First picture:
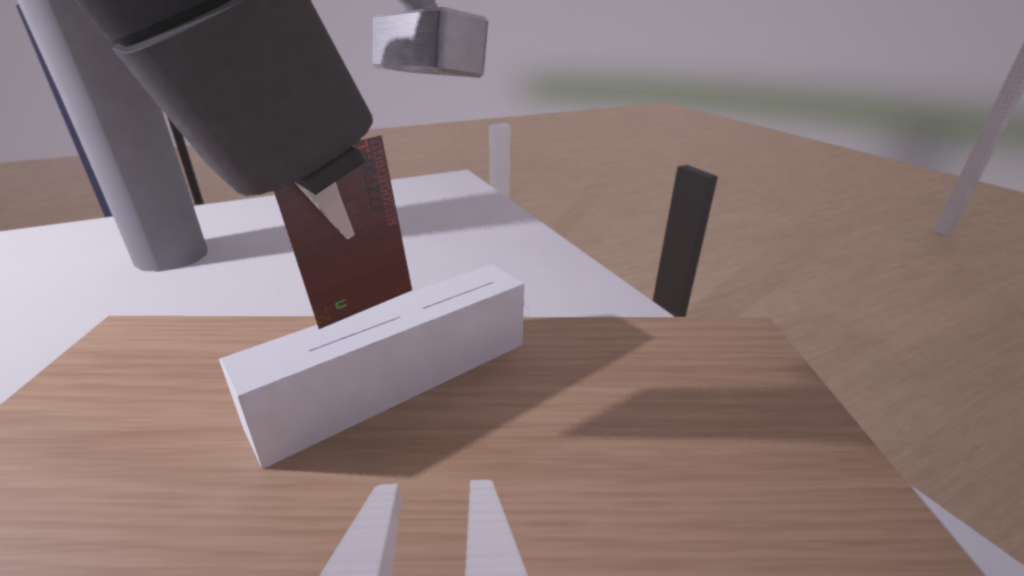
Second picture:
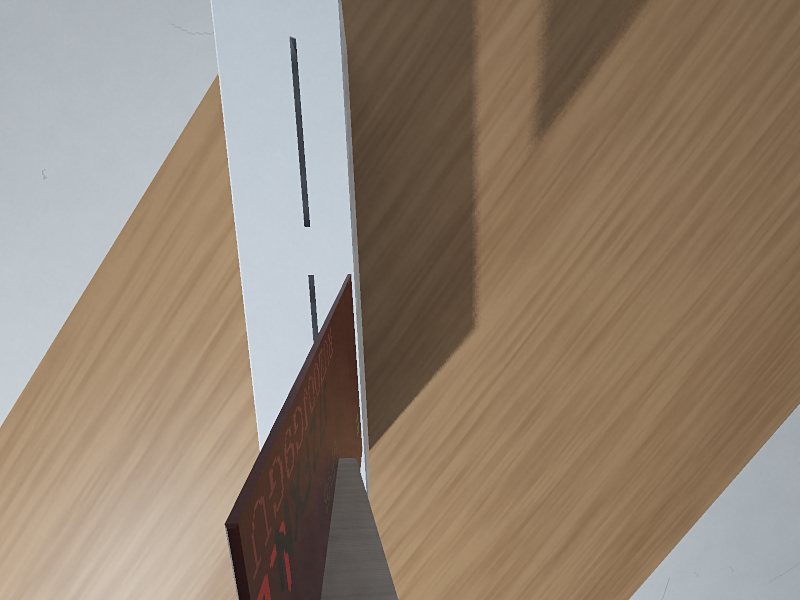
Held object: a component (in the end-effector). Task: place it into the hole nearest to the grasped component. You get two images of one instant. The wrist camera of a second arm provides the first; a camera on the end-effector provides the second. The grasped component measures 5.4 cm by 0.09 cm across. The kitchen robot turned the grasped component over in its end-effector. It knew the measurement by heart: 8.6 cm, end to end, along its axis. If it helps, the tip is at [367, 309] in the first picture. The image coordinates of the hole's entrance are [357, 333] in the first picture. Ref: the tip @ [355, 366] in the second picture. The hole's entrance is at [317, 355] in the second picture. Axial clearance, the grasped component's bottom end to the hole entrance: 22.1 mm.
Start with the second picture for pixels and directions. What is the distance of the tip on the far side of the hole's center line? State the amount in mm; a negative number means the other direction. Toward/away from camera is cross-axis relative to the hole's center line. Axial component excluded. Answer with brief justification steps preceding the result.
The second picture: tip at [355, 366], hole at [317, 355]
The first picture: tip at [367, 309], hole at [357, 333]
Let g be the gap along the axis, d the offset away from the second picture's camera, and s the offset to the right in the second picture
s ≈ 12.2 mm
In the second picture it looks -0.6 mm out along the axis: 0.33 g + 0.94 d - 0.12 s = -0.6
In the first picture it looks 11.6 mm out along the axis: 0.83 g - 0.03 d - 0.56 s = 11.6
Solving: g = 22.0 mm, d = -6.8 mm
Answer: -6.8

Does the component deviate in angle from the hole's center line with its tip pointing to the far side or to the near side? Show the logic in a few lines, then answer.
Tip at [355, 366]
50 mm back along its center line: [332, 489]
If it were straight, that would be at [347, 470]
The difference has a component of 22.5 px to the far side
At about 5.49 px/mm, that's 22.5 / 5.49 = 4.1 mm
Its tail end leans asin(4.1 / 50) = 5° that way, so its tip points to the near side
Answer: near side

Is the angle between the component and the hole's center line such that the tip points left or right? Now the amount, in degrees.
right, 2 deg

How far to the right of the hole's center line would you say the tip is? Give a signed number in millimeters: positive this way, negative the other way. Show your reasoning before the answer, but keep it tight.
Tip at [355, 366], hole at [317, 355]
Gap along the axis ≈ 22.1 mm
Pushed straight in, it lands at [357, 344]
Its miss has a component of 36.5 px right
Scale that way ≈ 2.99 px/mm
Offset = 36.5 / 2.99 = 12.2 mm
Answer: +12.2
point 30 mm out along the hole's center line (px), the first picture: [349, 287]
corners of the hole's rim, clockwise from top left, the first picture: [309, 349], [399, 316], [400, 317], [310, 351]
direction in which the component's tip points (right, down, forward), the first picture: [0.07, 0.86, 0.51]
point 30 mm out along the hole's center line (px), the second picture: [303, 391]
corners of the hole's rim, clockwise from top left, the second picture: [308, 276], [314, 276], [325, 429], [320, 429]
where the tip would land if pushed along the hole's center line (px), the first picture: [373, 342]

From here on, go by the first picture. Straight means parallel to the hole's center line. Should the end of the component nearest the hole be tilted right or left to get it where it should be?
left

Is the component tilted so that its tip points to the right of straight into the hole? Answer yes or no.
yes
